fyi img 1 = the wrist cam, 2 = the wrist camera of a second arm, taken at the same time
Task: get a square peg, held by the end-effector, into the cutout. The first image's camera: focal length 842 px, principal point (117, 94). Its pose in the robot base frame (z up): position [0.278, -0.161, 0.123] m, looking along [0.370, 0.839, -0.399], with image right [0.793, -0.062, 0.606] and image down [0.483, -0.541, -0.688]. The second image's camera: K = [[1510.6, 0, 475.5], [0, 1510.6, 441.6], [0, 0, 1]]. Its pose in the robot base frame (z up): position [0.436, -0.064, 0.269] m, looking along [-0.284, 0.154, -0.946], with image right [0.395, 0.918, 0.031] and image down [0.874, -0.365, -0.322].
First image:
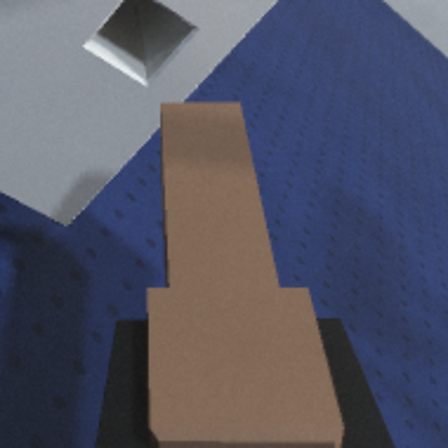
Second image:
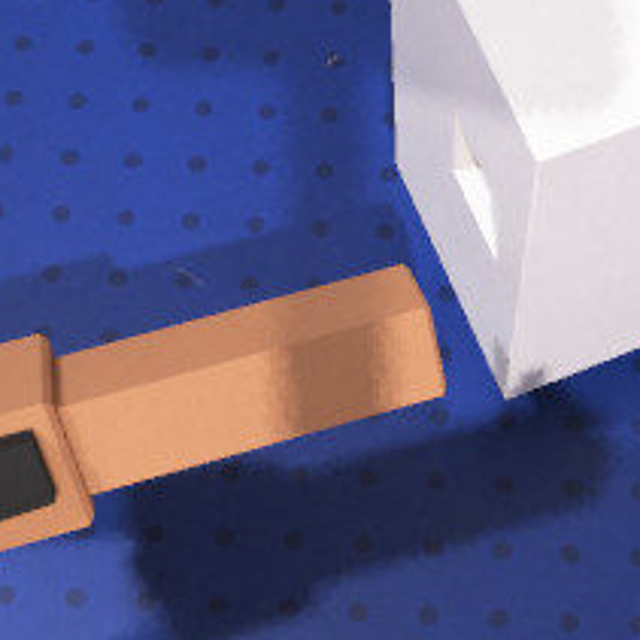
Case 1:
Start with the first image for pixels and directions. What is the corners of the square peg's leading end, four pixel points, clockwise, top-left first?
(164, 104), (235, 103), (232, 162), (164, 162)

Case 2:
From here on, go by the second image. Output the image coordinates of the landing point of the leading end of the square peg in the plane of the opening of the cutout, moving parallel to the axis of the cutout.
(517, 293)

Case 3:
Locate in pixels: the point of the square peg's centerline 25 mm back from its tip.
(264, 372)

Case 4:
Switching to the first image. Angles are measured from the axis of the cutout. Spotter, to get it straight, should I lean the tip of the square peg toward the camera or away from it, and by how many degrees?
Toward the camera, 4.4°

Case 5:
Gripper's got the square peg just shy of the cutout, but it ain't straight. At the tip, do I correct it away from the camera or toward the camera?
Toward

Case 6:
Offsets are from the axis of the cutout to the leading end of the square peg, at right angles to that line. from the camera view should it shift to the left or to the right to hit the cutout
to the left

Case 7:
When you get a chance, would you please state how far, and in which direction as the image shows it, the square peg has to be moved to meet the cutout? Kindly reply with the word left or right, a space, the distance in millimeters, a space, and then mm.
left 7.1 mm

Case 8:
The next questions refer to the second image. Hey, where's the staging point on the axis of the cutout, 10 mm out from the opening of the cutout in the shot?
(414, 211)

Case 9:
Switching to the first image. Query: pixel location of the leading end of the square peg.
(198, 133)

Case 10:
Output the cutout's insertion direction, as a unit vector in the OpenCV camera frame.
[-0.06, -0.54, 0.84]

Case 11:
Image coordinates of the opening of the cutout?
(141, 37)

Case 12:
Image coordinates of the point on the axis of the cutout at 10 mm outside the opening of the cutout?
(145, 63)

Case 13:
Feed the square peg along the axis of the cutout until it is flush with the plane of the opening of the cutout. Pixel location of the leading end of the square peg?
(188, 93)

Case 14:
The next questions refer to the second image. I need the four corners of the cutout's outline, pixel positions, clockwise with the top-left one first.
(457, 121), (498, 207), (493, 253), (455, 172)

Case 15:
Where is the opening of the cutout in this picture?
(475, 188)

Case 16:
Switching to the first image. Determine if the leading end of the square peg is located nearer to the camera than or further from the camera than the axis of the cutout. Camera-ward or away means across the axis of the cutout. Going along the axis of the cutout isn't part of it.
further

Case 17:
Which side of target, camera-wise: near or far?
Far.

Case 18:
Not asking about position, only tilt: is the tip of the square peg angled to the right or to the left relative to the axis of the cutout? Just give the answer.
right

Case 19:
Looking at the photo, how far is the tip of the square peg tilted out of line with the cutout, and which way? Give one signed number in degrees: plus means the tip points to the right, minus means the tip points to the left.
3.8°

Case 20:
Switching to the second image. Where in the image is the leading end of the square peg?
(427, 327)

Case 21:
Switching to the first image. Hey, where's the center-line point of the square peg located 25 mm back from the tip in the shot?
(208, 212)
